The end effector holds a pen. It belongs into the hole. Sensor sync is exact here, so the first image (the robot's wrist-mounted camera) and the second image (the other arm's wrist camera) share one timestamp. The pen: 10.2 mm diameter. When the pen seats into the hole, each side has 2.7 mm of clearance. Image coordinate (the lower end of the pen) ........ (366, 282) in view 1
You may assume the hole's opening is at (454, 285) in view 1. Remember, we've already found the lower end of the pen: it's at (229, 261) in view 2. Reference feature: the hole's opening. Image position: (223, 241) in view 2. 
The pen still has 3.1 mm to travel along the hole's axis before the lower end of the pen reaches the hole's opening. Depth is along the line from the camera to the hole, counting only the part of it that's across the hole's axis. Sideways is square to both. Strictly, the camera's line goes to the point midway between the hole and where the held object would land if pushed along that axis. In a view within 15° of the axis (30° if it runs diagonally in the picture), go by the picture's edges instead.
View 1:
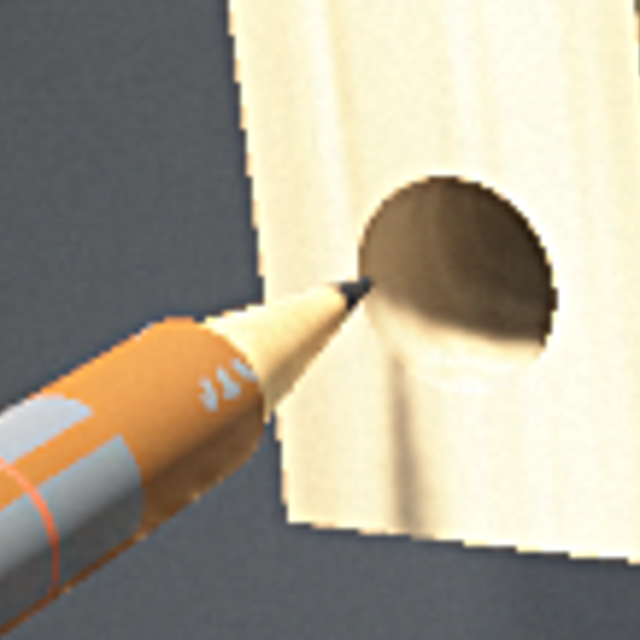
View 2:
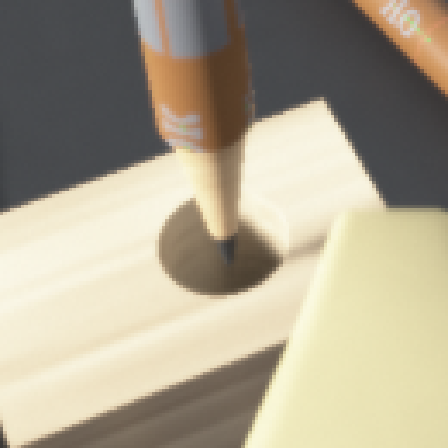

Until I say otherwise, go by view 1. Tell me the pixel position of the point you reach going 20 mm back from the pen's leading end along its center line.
(223, 379)
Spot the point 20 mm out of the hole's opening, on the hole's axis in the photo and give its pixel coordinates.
(310, 381)
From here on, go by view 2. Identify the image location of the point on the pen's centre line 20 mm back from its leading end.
(210, 141)
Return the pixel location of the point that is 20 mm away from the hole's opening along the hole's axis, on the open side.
(205, 128)
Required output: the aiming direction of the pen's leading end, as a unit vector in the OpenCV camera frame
[0.03, 0.71, 0.71]
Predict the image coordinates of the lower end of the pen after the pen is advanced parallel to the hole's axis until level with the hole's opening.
(231, 277)
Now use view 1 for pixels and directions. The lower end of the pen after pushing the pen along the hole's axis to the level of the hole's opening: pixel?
(387, 269)
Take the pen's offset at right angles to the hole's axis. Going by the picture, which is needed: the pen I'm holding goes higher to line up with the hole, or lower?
lower
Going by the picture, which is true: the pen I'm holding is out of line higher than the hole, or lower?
higher
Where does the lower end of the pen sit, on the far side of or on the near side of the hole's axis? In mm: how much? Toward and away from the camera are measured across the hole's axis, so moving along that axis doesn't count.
Far side, 4.0 mm
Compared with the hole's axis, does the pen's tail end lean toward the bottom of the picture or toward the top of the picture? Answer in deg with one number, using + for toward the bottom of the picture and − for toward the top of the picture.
1
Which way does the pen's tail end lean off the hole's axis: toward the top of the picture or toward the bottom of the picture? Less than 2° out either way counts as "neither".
neither
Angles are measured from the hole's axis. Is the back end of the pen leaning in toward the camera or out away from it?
toward
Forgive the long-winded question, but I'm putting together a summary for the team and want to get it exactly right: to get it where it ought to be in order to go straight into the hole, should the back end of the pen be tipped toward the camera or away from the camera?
Away
